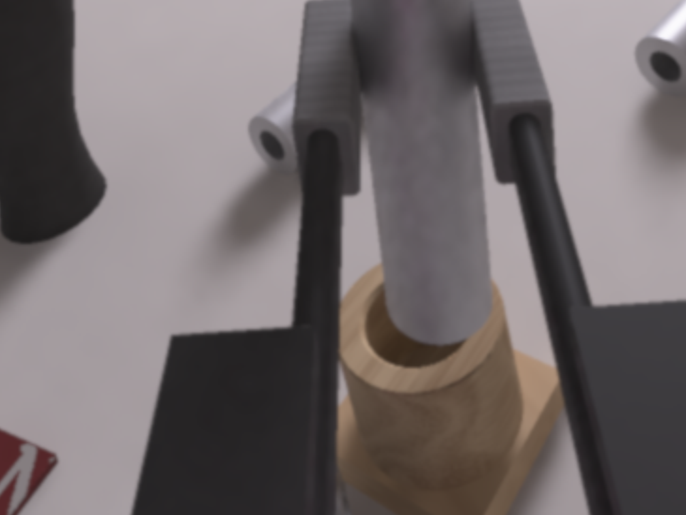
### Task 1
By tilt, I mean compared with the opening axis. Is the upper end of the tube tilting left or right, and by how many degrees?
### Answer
Right, 6 degrees
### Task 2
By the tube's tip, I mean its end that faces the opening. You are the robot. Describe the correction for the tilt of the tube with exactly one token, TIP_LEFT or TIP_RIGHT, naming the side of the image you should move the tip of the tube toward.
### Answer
TIP_RIGHT
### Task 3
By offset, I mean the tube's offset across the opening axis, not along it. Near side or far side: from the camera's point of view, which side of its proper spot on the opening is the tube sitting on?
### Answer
Near side
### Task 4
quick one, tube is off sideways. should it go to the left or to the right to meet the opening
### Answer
to the left
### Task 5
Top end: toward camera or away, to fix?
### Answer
away
